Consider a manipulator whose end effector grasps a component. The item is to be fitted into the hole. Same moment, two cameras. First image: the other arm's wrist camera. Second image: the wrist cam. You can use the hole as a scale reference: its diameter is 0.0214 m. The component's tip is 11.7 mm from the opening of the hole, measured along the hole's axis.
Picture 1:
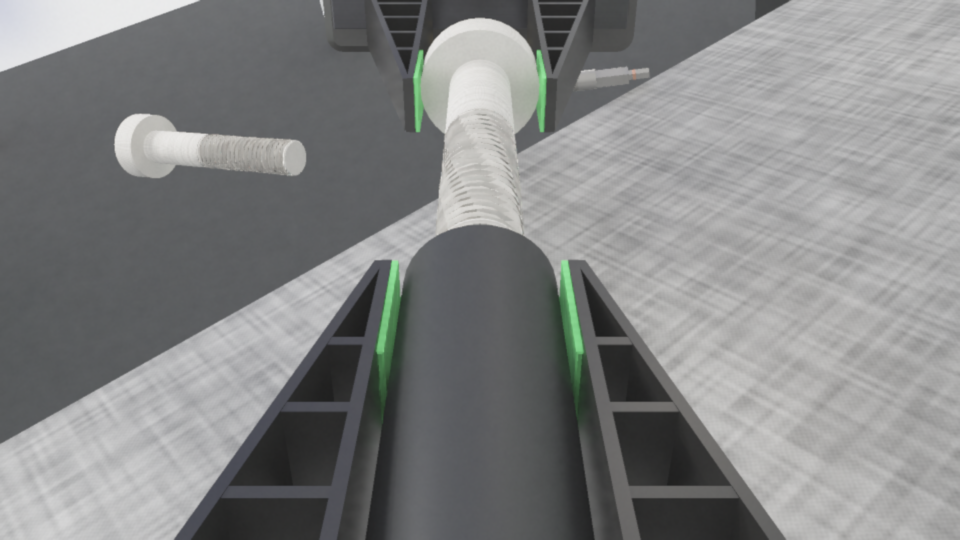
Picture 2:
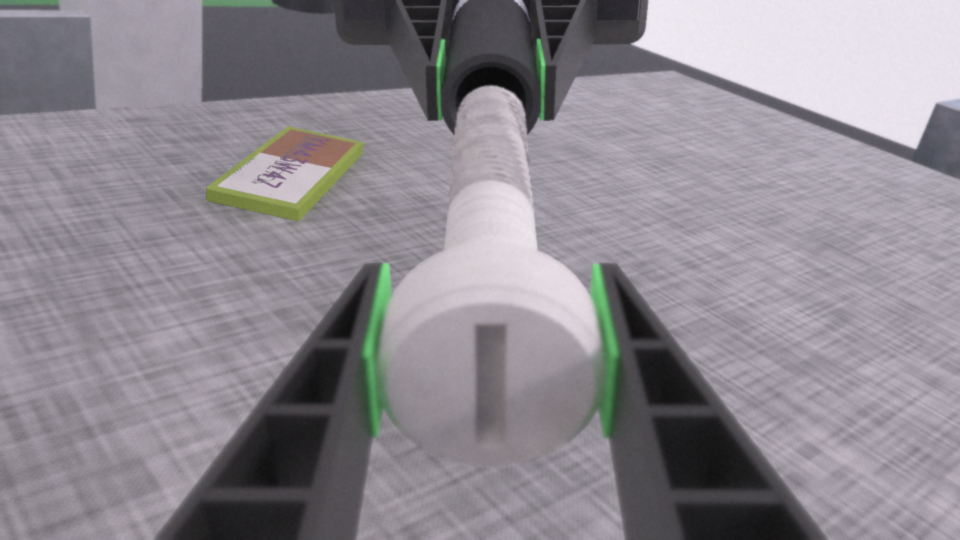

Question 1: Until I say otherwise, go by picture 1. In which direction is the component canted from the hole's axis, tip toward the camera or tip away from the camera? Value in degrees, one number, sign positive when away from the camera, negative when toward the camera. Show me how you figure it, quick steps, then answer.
Tip at [479, 261]
50 mm back along its center line: [479, 162]
If it were straight, that would be at [479, 162]
The difference has a component of 0.0 px away from the camera
At about 3.53 px/mm, that's 0.0 / 3.53 = 0.0 mm
Its tail end leans asin(0.0 / 50) = 0° that way
=> 0

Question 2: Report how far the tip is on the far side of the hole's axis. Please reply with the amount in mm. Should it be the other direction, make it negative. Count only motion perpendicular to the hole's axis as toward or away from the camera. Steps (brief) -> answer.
Picture 1: tip at [479, 261], hole at [479, 292]
Picture 2: tip at [490, 117], hole at [490, 103]
Let g be the gap along the axis, d the offset away from picture 1's camera, and s the offset to the right in picture 1
s ≈ 0.0 mm
In picture 1 it looks 6.4 mm out along the axis: 0.55 g - 0.84 d = 6.4
In picture 2 it looks 4.0 mm out along the axis: 0.34 g + 0.94 d = 4.0
Solving: g = 11.7 mm, d = 0.0 mm
=> 0.0

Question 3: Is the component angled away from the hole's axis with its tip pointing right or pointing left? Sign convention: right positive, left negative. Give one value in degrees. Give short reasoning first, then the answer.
Tip at [479, 261]
50 mm back along its center line: [479, 162]
If it were straight, that would be at [479, 162]
The difference has a component of 0.0 px left
At about 3.83 px/mm, that's 0.0 / 3.83 = 0.0 mm
Its tail end leans asin(0.0 / 50) = 0° that way
=> 0
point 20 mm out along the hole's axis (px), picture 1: [479, 241]
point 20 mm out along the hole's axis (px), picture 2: [490, 128]
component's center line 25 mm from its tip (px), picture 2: [490, 152]
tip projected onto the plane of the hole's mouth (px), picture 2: [490, 103]
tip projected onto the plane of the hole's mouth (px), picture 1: [479, 292]
